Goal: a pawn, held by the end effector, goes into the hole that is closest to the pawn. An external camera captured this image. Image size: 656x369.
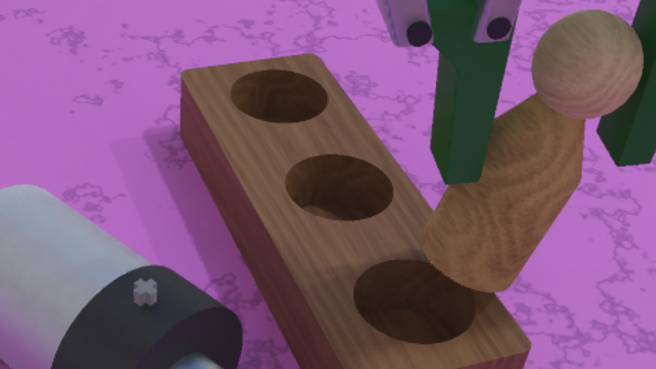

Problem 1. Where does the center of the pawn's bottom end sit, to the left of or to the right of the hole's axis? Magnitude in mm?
Right, 9.3 mm
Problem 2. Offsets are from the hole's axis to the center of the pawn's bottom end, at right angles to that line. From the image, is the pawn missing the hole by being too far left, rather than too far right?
No
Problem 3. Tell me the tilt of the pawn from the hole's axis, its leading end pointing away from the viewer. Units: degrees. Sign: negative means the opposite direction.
-9
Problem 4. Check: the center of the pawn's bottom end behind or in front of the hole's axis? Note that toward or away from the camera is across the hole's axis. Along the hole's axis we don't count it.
Behind
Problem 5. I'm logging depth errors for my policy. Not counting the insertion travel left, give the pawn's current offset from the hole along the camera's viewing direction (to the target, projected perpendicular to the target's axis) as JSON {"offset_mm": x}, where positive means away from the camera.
{"offset_mm": 10.7}
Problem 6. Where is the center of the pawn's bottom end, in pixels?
(465, 259)
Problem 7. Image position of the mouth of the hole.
(414, 299)
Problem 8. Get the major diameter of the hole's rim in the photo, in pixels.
124 px
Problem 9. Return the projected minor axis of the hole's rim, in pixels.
82 px
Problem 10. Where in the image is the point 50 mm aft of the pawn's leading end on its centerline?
(578, 78)
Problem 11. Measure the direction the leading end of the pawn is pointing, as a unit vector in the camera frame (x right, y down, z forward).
[-0.34, 0.72, 0.61]
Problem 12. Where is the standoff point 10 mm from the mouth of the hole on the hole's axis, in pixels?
(421, 268)
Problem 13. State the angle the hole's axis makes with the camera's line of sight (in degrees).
48 degrees
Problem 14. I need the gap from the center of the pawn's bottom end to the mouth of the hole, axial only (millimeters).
7.0 mm
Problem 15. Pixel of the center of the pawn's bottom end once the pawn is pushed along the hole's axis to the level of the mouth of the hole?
(459, 281)
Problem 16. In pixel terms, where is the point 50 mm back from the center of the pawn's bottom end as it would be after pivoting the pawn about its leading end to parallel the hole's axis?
(517, 74)
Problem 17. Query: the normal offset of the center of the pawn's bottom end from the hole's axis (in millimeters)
14.1 mm
